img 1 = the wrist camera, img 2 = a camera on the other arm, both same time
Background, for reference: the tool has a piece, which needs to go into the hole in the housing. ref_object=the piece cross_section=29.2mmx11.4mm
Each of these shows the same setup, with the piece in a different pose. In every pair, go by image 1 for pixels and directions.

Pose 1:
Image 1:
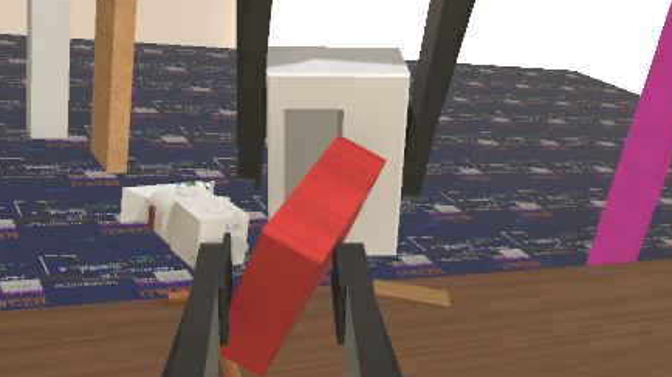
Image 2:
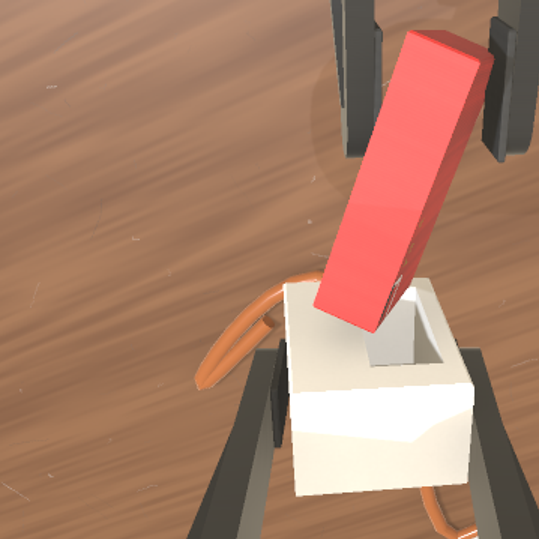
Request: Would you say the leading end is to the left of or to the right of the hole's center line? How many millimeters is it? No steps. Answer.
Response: Right, 4 mm
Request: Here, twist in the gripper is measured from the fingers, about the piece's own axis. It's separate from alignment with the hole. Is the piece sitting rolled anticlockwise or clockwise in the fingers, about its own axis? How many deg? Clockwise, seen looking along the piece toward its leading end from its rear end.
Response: Clockwise, 22°
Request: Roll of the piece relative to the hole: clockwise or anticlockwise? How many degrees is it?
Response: Clockwise, 22°
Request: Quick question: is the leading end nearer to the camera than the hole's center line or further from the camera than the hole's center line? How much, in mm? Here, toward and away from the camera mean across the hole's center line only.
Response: Further, 5 mm
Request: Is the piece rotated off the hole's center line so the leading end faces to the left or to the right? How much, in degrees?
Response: Right, 20°
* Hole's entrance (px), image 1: (312, 175)
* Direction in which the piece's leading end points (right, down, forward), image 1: [0.30, -0.51, 0.81]

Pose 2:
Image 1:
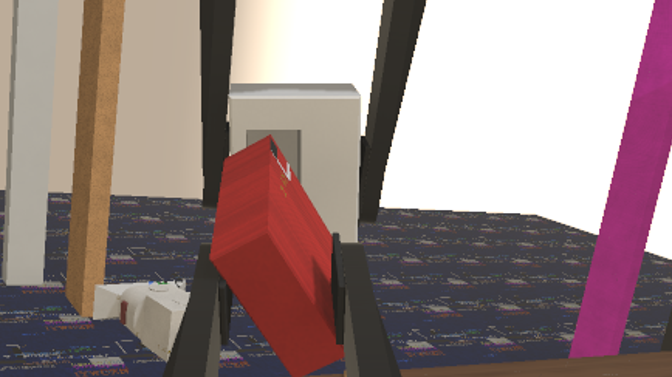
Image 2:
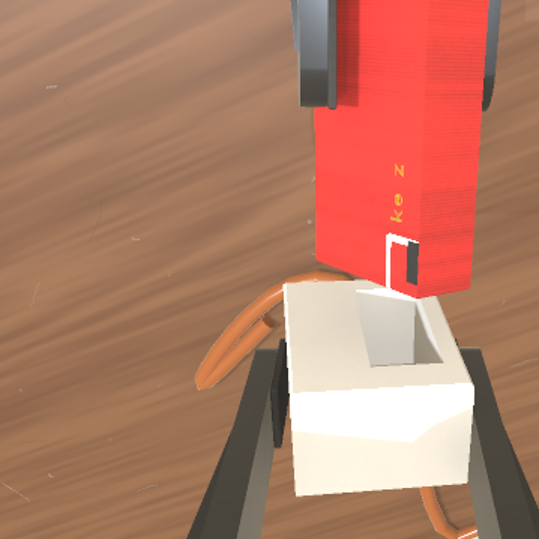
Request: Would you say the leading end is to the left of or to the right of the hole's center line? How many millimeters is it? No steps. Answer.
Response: Right, 1 mm
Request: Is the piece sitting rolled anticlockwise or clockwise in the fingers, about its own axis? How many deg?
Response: Anticlockwise, 30°
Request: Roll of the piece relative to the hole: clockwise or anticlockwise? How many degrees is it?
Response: Anticlockwise, 30°
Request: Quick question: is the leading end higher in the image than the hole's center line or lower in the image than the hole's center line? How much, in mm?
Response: Higher, 1 mm
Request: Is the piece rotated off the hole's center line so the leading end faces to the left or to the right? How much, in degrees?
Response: Right, 2°
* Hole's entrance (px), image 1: (274, 195)
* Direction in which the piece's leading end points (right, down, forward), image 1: [-0.04, -0.51, 0.86]

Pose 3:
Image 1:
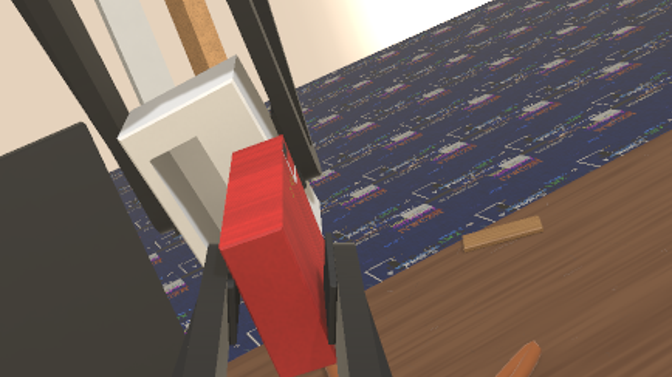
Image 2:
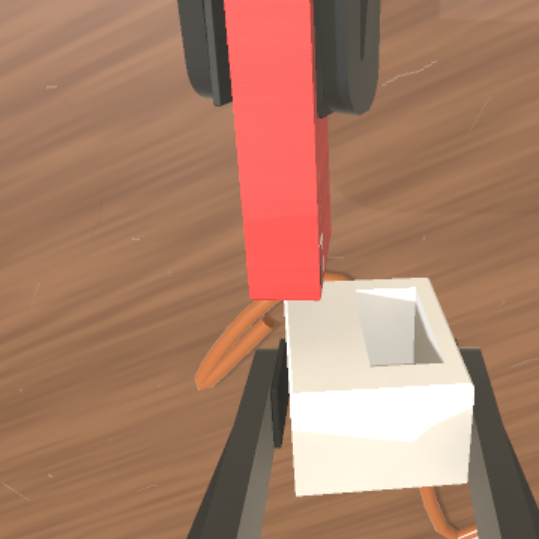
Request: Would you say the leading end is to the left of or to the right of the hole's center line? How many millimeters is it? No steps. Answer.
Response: Right, 17 mm
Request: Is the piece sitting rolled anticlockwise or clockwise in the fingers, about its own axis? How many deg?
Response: Anticlockwise, 21°
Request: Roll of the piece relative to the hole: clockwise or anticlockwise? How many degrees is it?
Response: Clockwise, 7°
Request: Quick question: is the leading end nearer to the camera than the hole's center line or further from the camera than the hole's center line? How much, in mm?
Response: Nearer, 7 mm
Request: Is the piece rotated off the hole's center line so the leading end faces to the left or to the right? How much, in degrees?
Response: 0°
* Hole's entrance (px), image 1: (207, 203)
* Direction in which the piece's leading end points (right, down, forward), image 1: [-0.03, -0.50, 0.86]

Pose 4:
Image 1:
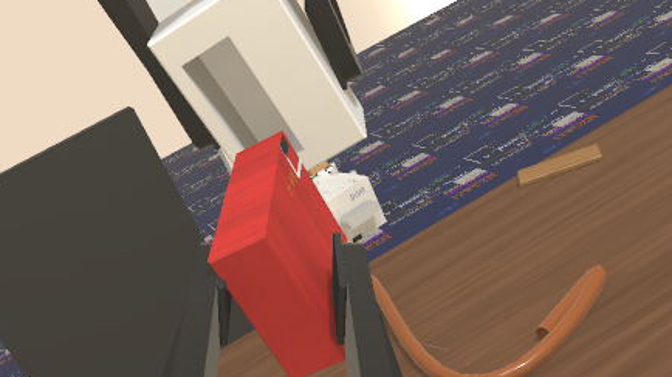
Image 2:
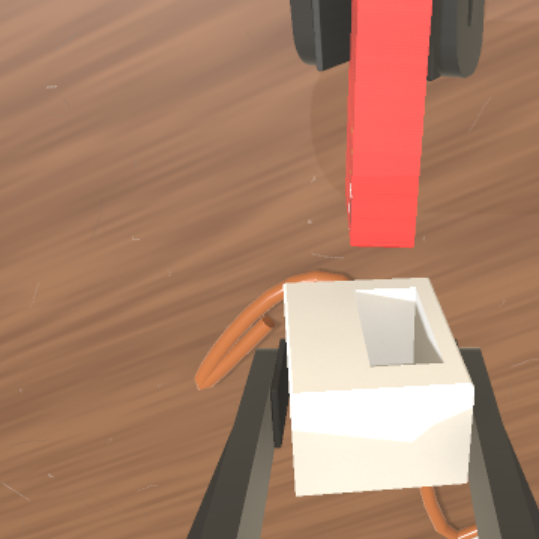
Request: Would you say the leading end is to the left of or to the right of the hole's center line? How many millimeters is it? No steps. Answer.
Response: Right, 13 mm
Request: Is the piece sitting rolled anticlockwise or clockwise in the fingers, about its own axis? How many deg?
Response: Anticlockwise, 30°
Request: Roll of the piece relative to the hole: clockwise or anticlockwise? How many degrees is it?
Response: Clockwise, 3°
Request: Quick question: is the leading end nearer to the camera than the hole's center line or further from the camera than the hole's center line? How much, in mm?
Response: Further, 14 mm
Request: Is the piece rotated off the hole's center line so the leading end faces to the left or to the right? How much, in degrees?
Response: Right, 2°
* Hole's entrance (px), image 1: (244, 108)
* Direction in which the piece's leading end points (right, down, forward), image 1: [0.03, -0.55, 0.84]

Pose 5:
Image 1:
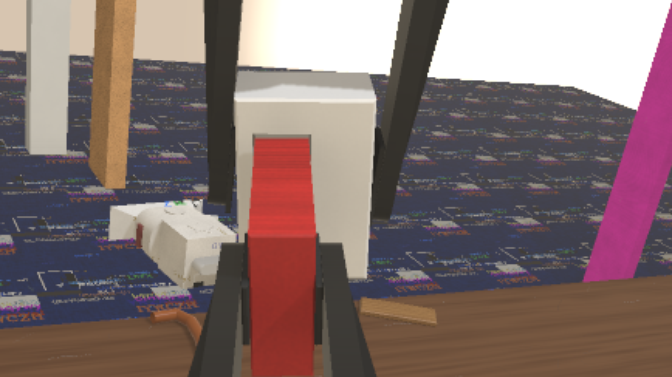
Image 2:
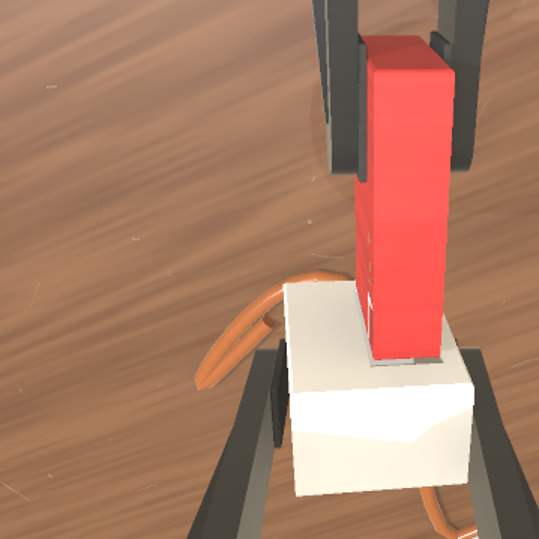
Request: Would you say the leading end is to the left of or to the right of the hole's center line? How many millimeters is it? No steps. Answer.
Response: 0 mm
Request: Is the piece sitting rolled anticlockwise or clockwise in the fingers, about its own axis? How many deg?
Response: 0°
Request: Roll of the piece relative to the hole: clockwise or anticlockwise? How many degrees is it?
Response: 0°
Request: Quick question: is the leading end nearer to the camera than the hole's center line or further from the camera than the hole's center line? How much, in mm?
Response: 0 mm
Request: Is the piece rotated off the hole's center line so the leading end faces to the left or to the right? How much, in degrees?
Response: 0°
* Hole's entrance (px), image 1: (282, 199)
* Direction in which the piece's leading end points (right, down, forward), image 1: [-0.04, -0.51, 0.86]
